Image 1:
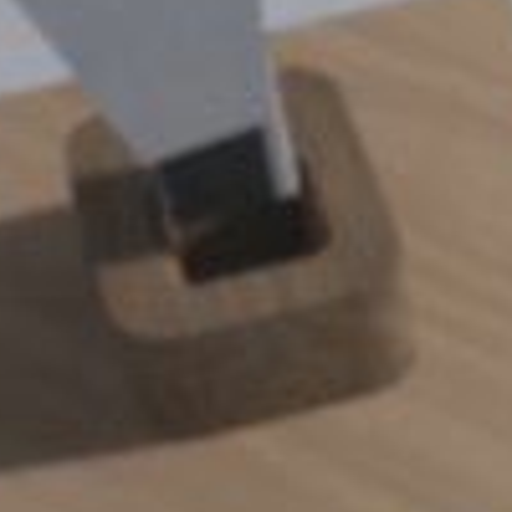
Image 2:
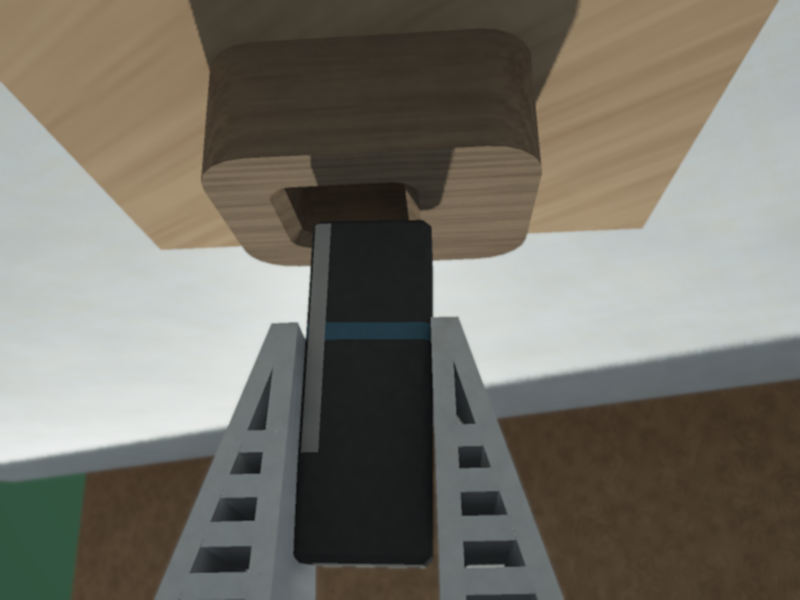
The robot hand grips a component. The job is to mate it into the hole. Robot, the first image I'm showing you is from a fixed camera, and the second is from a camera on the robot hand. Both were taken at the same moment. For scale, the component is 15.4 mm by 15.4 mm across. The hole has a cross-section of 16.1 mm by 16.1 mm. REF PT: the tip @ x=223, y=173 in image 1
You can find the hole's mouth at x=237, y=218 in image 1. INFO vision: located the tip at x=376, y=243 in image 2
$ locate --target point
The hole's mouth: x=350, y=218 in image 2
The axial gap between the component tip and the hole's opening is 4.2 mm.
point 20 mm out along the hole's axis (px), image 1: x=213, y=88
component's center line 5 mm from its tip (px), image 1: x=215, y=142
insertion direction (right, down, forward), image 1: [0.04, 0.75, 0.66]
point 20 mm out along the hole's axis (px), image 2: x=349, y=356
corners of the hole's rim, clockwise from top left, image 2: x=280, y=194, x=404, y=188, x=410, y=239, x=303, y=243
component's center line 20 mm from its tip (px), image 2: x=372, y=385
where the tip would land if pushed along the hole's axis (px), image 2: x=376, y=215
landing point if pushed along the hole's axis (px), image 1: x=227, y=199
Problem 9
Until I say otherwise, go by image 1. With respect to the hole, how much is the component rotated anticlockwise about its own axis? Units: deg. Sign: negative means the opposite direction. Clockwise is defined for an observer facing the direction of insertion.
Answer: 0
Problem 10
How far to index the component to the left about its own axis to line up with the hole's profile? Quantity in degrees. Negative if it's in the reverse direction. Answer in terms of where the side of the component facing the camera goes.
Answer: 0
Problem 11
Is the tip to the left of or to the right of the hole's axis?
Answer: left
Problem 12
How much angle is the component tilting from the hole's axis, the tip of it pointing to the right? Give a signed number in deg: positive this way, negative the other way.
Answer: 2
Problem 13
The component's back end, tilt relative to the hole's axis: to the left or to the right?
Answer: left
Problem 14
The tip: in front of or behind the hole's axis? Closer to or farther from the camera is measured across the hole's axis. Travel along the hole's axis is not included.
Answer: behind
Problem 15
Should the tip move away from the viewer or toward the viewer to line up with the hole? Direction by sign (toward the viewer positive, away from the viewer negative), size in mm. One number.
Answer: 3.7
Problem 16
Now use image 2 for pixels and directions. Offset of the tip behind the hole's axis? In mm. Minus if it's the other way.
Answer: -0.8
